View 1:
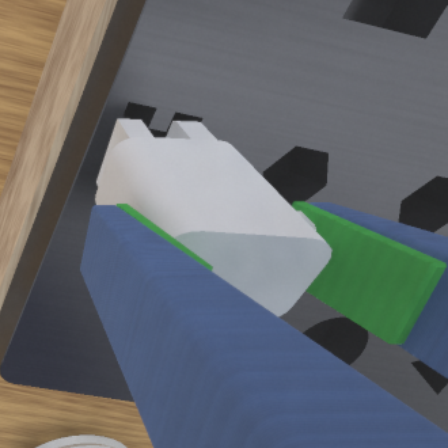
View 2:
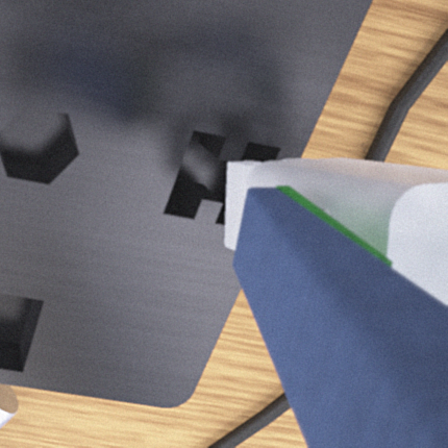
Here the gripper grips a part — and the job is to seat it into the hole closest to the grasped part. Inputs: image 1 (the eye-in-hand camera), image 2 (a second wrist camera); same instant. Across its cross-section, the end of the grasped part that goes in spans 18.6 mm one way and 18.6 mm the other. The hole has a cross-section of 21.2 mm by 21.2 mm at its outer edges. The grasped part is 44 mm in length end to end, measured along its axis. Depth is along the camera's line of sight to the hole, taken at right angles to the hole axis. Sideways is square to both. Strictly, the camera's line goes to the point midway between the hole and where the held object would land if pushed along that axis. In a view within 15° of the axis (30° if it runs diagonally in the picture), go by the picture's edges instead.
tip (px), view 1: [144, 152]
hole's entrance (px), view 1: [148, 148]
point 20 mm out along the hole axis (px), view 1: [198, 172]
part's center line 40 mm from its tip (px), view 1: [216, 263]
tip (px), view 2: [262, 201]
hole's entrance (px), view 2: [220, 181]
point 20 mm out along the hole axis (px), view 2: [262, 219]
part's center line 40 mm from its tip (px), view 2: [438, 246]
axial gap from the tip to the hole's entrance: 8.1 mm
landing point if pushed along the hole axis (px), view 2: [245, 187]
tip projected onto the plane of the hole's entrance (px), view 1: [127, 143]
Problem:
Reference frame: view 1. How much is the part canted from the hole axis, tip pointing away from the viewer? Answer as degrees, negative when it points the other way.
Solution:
2
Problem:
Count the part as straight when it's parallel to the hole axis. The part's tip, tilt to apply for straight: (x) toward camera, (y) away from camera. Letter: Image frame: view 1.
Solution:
x
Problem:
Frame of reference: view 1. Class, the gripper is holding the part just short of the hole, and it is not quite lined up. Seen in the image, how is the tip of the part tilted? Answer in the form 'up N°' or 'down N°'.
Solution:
up 17°
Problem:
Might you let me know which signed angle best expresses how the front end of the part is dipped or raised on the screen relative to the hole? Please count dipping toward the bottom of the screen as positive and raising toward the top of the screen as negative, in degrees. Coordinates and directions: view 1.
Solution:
-17°
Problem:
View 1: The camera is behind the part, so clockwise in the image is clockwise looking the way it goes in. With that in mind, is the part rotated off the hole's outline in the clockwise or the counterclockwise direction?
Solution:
It's rotated off in the counterclockwise direction.
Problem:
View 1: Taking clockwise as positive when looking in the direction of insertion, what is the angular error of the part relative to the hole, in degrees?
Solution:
-12°
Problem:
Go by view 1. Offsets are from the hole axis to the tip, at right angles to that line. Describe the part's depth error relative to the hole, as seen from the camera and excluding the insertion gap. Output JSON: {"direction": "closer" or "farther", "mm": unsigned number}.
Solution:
{"direction": "closer", "mm": 6.3}
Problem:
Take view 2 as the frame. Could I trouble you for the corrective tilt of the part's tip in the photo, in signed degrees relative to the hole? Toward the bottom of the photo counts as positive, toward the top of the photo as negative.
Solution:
-17°
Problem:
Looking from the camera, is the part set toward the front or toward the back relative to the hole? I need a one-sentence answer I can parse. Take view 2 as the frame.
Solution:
It is set toward the back.
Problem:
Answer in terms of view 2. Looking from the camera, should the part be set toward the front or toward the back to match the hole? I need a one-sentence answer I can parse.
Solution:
It should be set toward the front.
